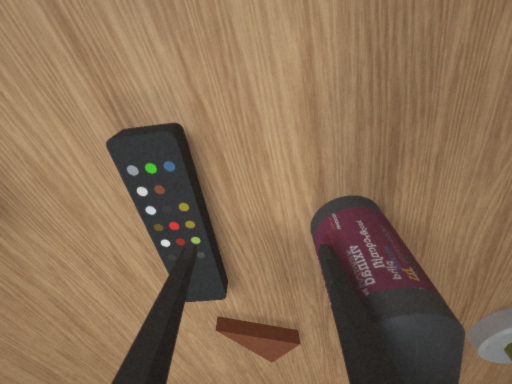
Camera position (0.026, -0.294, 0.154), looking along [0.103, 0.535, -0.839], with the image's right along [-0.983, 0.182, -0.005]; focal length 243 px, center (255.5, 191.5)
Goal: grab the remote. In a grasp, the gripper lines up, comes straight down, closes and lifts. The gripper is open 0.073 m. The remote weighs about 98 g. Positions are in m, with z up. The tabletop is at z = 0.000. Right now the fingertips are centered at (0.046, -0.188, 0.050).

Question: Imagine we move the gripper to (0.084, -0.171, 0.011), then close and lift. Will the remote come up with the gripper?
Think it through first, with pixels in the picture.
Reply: Open fingertips: (166, 232) and (259, 232)
Their height above the table: 0.011 m
Way in: a finger hits the remote at (159, 241).
Answer: No.
